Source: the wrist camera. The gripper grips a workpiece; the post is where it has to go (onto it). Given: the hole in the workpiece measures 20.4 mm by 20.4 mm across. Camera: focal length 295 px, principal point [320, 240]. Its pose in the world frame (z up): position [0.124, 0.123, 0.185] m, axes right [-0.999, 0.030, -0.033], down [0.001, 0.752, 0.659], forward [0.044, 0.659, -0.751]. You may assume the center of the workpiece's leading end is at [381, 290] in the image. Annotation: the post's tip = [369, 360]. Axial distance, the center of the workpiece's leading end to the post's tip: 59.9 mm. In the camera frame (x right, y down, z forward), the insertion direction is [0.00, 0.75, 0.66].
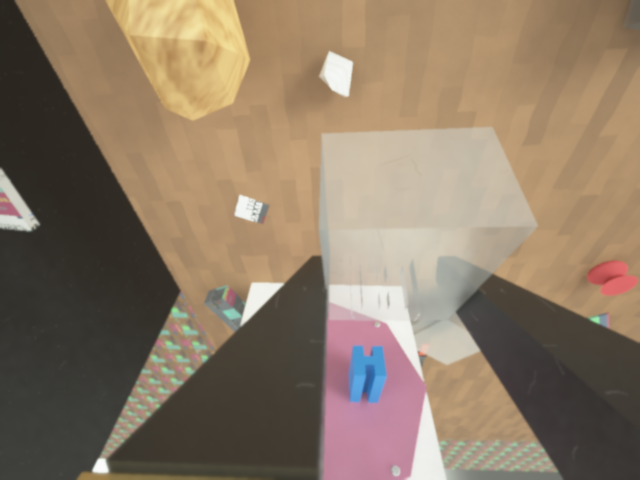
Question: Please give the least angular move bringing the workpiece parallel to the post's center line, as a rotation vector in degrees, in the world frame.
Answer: [16, -1, -3]
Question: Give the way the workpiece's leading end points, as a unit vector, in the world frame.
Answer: [-0.03, 0.96, -0.28]
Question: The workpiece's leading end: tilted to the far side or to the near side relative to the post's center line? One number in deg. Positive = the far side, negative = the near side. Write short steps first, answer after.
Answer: Leading end at [381, 290]
50 mm back along its center line: [397, 234]
If it were straight, that would be at [399, 206]
The difference has a component of 22.8 px to the near side
At about 1.61 px/mm, that's 22.8 / 1.61 = 14.2 mm
Its rear end leans asin(14.2 / 50) = 16° that way, so its leading end points to the far side
Answer: 16
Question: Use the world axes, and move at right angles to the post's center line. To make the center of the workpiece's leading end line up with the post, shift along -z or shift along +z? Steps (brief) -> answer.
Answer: Move right ≈ 1.8 mm, along [-0.96, 0.03, 0.29]
Move to the far side ≈ -5.4 mm, along [-0.29, 0.01, -0.96]
z: 1.8 × 0.29 + -5.4 × -0.96 = 5.7 mm
Answer: +z
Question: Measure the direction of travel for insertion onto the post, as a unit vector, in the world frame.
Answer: [0.03, 1.00, 0.00]
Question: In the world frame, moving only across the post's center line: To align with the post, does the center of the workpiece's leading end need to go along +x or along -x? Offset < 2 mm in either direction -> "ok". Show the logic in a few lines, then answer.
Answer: Move right ≈ 1.8 mm, along [-0.96, 0.03, 0.29]
Move to the far side ≈ -5.4 mm, along [-0.29, 0.01, -0.96]
x: 1.8 × -0.96 + -5.4 × -0.29 = -0.2 mm
Answer: ok
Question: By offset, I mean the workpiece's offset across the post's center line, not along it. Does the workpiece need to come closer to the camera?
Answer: Yes.
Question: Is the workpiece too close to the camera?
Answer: No.
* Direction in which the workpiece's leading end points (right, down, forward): [0.06, 0.54, 0.84]
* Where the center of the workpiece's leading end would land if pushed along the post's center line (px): [368, 351]
